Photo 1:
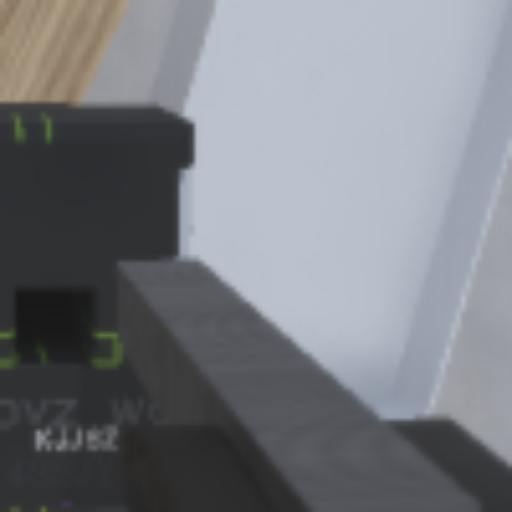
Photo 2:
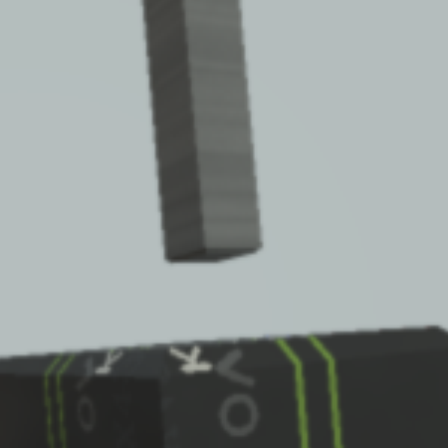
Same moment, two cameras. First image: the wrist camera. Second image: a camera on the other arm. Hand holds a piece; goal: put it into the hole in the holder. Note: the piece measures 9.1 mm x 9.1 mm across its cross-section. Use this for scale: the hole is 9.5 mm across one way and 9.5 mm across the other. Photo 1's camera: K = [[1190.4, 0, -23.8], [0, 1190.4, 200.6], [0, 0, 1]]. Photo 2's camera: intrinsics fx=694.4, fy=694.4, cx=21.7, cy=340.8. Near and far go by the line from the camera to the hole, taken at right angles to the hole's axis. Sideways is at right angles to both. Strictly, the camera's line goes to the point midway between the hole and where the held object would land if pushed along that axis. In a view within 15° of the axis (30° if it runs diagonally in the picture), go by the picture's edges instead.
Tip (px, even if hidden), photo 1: (156, 298)
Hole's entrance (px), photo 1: (53, 327)
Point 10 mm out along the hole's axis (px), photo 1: (62, 351)
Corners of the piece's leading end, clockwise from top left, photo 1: (121, 266), (191, 262), (191, 331), (122, 334)
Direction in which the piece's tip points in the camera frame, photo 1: [-0.04, -0.15, 0.99]
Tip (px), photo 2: (212, 258)
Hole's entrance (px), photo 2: (178, 344)
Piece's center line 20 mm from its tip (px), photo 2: (199, 111)
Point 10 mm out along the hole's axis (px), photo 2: (172, 261)
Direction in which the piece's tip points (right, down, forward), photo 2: [0.08, 1.00, -0.03]
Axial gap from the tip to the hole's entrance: 11.0 mm
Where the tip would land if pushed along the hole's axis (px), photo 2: (219, 340)
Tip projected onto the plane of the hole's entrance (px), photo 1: (139, 276)
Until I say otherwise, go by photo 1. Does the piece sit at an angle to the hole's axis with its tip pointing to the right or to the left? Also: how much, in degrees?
Left, 0.7 degrees
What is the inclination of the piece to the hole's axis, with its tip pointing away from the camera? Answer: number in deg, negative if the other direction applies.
0.7
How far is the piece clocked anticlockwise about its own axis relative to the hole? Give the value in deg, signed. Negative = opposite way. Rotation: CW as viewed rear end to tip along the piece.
2.5
